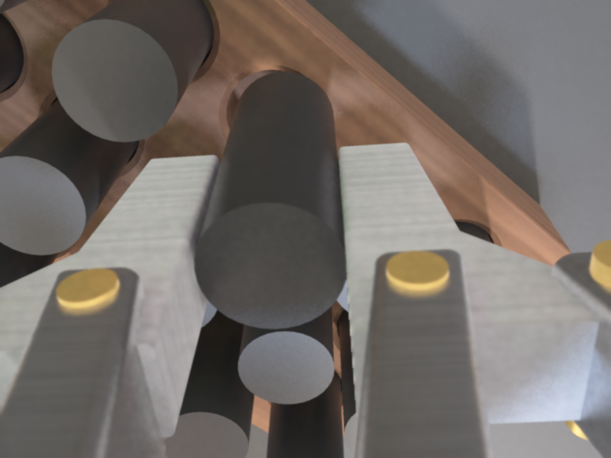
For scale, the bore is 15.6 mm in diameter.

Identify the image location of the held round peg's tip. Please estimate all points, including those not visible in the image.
(284, 120)
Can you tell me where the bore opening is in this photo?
(272, 118)
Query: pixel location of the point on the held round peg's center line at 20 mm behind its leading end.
(279, 181)
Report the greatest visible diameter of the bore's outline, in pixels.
95
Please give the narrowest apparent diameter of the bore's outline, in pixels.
89
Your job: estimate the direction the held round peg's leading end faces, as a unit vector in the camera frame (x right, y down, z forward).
[0.01, -0.52, 0.86]
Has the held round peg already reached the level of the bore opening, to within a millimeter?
no
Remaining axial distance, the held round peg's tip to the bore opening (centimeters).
0.98 cm
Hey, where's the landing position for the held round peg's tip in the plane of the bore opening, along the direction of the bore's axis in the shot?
(287, 99)
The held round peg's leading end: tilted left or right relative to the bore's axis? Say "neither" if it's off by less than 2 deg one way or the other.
neither
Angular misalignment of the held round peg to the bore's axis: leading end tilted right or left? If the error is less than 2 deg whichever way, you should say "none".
none
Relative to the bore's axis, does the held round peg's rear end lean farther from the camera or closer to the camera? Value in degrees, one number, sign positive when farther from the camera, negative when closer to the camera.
1
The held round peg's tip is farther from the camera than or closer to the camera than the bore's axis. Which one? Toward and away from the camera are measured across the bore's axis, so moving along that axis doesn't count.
closer
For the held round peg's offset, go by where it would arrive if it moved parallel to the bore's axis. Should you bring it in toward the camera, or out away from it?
Out away from it
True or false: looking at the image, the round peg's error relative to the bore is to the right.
True
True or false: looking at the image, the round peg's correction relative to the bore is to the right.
False
